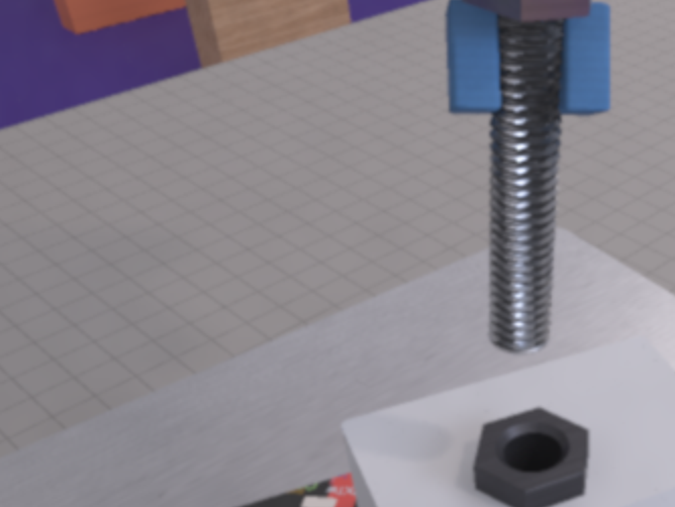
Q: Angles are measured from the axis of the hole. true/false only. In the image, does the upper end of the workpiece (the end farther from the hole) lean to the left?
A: false
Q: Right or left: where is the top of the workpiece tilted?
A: right
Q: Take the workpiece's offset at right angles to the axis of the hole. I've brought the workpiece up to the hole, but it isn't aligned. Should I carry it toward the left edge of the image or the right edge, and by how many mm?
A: The right edge, 2.3 mm
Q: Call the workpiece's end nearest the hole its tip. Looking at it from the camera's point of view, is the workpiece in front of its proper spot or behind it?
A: behind
